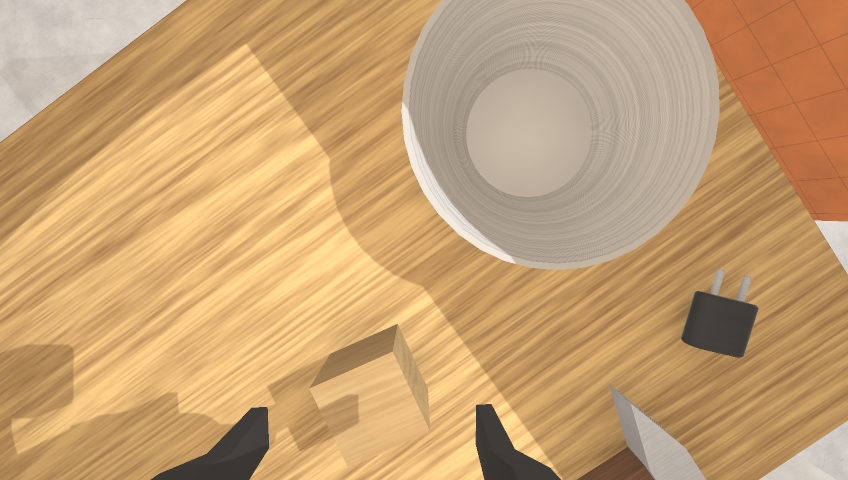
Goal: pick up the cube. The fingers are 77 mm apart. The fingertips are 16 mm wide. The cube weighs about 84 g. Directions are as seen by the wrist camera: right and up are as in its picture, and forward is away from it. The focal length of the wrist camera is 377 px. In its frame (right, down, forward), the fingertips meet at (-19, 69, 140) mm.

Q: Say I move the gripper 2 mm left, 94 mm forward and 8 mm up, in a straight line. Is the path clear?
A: Yes
